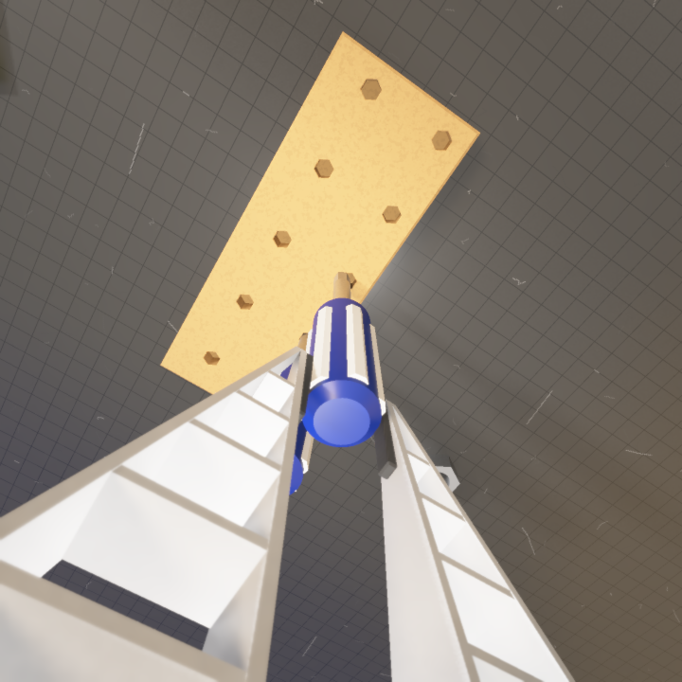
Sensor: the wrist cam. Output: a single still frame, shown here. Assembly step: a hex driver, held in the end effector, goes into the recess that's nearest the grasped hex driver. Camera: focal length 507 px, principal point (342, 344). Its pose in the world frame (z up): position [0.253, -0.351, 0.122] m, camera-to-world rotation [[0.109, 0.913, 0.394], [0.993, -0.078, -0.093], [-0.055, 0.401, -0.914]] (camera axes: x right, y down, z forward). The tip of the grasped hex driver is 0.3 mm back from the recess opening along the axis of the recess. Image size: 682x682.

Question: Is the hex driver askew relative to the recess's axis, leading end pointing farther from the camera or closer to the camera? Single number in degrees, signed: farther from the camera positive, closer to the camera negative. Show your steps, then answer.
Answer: If it were straight, the hex driver would be seen about 17° from end-on
It's seen about 19° from end-on
Its tail end leans 19 - 17 = 2° farther from the camera, so its leading end points closer to the camera
Answer: -2

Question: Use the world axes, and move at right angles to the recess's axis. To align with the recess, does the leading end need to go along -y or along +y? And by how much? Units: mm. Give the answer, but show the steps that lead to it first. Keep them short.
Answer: Move right ≈ 2.5 mm, along [0.28, 0.96, 0.00]
Move farther from the camera ≈ 0.8 mm, along [0.96, -0.28, 0.00]
y: 2.5 × 0.96 + 0.8 × -0.28 = 2.2 mm
Answer: +y, 2.2 mm

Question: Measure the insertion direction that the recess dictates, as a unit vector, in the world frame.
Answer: [0.00, 0.00, -1.00]

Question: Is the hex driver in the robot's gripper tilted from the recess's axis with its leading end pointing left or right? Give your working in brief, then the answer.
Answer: Leading end at (341, 278)
50 mm back along its center line: (341, 327)
If it were straight, that would be at (333, 321)
The difference has a component of 9.4 px right
At about 3.02 px/mm, that's 9.4 / 3.02 = 3.1 mm
Its tail end leans asin(3.1 / 50) = 4° that way, so its leading end points left
Answer: left

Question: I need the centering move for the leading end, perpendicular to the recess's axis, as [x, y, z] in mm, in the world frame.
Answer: [1.4, 2.2, 0.0]

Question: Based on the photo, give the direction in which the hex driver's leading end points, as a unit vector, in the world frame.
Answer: [-0.05, -0.05, -1.00]
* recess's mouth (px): (347, 281)
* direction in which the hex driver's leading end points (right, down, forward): [0.00, -0.44, 0.90]
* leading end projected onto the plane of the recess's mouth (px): (342, 278)
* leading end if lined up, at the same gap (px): (347, 281)
